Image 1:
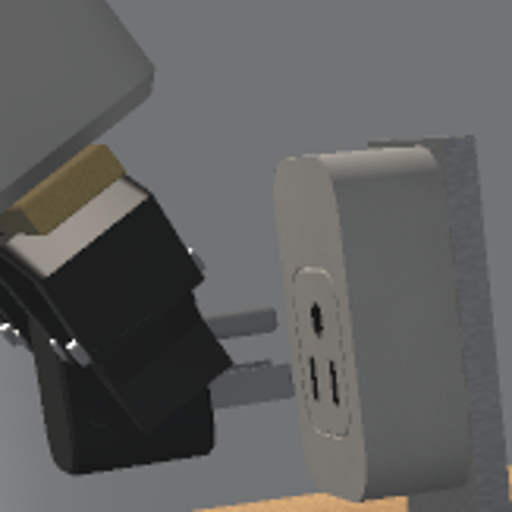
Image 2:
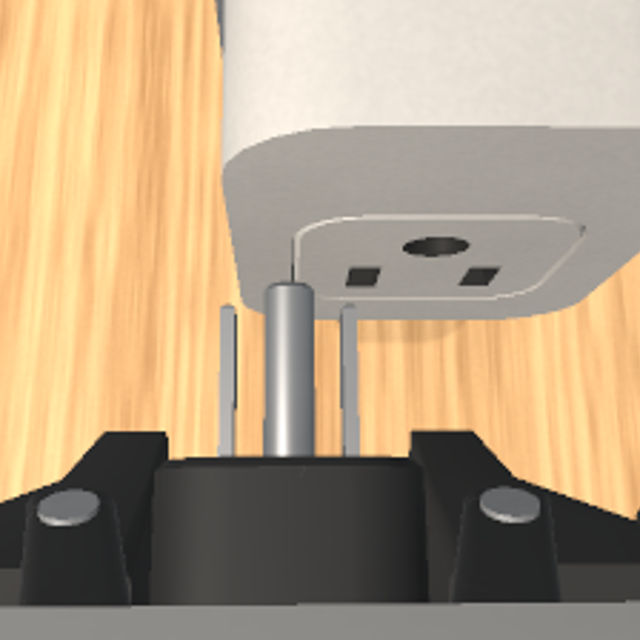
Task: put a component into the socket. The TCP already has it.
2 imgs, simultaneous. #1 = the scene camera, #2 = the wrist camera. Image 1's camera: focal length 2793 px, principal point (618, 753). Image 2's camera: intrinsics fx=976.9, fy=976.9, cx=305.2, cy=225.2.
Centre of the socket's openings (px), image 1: (320, 352)
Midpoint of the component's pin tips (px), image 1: (278, 350)
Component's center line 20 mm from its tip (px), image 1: (173, 365)
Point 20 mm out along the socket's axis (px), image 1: (213, 366)
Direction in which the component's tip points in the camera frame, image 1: [0.92, -0.19, 0.35]
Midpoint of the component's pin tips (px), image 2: (288, 299)
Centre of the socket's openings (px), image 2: (427, 263)
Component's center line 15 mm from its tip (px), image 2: (289, 449)
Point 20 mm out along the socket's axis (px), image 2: (437, 460)
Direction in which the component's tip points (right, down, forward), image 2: [-0.01, -0.96, 0.29]
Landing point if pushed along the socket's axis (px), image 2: (288, 263)
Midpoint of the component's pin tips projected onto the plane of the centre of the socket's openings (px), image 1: (298, 347)

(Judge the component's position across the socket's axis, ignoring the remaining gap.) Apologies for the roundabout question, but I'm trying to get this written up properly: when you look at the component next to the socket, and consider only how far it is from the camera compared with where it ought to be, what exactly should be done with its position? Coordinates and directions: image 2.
Move it farther from the camera

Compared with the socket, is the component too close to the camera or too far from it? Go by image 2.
Too close

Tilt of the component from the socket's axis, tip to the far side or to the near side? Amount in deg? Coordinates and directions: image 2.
1.3° to the near side

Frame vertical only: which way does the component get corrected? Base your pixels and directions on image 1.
Toward the bottom

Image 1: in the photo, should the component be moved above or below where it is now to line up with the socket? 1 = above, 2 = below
2
